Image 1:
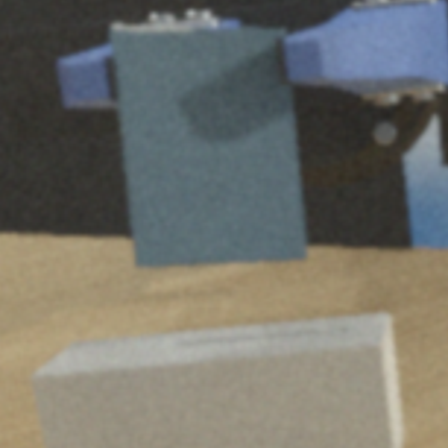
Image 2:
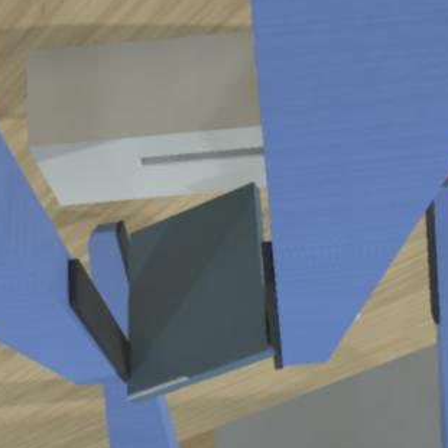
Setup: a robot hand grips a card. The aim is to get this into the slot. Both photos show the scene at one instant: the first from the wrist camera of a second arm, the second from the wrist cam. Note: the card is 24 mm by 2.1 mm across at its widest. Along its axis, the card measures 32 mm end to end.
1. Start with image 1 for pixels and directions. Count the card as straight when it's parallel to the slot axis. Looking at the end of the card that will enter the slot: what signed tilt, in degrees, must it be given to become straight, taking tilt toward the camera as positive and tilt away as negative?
-14.2°
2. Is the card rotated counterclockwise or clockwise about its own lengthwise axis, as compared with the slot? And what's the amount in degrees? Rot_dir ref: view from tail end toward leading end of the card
Counterclockwise, 25.1°
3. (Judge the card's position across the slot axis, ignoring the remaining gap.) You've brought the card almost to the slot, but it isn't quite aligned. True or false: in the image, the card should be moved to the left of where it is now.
False
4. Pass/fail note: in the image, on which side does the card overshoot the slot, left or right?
Left
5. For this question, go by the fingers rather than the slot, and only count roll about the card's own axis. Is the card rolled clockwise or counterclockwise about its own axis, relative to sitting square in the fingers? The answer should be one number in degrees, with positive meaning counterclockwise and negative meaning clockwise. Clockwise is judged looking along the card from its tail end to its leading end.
25.1
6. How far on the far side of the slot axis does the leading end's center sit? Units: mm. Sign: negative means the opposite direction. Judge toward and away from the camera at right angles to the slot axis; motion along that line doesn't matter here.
2
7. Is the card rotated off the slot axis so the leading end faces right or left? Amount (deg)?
Left, 2.4°
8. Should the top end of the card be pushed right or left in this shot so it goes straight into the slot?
Left.
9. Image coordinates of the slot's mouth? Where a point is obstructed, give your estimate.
(259, 336)
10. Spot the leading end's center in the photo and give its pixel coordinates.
(223, 263)
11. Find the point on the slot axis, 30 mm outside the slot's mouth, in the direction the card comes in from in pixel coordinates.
(227, 115)
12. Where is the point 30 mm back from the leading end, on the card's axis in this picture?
(200, 43)
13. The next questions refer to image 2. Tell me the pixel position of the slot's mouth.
(212, 156)
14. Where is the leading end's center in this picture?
(193, 210)
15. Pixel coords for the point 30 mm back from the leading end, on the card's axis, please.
(198, 367)
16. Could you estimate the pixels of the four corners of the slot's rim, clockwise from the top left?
(138, 158), (284, 145), (284, 153), (141, 166)
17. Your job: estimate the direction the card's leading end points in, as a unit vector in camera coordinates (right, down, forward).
[-0.09, -0.83, 0.55]
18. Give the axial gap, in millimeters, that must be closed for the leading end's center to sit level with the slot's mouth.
10 mm
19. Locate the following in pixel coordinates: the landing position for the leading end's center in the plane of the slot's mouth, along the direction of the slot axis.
(189, 155)
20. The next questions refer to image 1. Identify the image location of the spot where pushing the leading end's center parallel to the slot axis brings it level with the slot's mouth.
(234, 336)
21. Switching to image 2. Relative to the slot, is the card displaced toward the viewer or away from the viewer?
Toward the viewer
